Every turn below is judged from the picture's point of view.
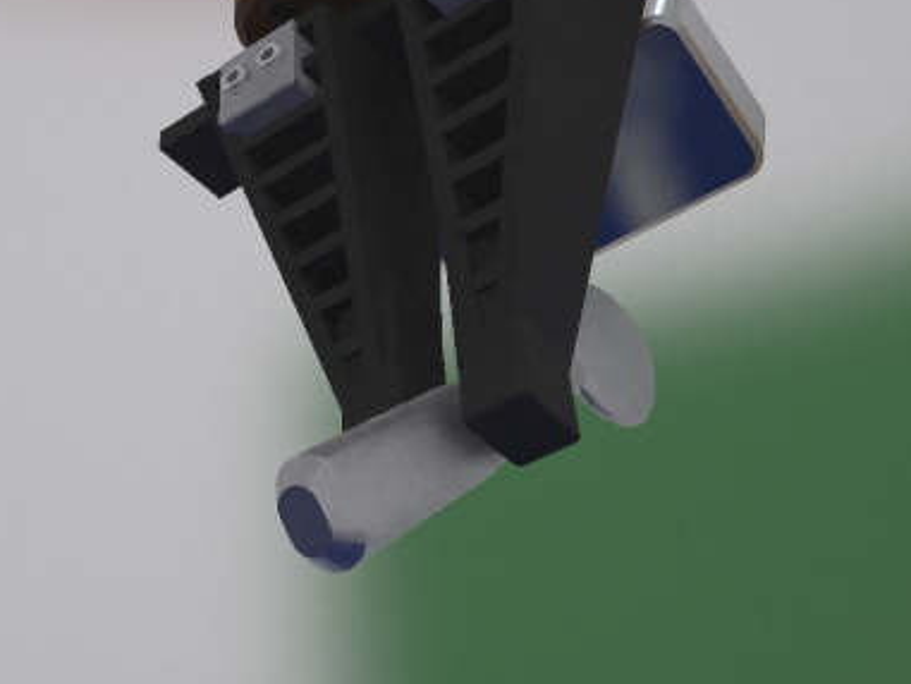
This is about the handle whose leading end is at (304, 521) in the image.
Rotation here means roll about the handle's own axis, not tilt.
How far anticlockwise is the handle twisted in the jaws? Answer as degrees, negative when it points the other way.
1
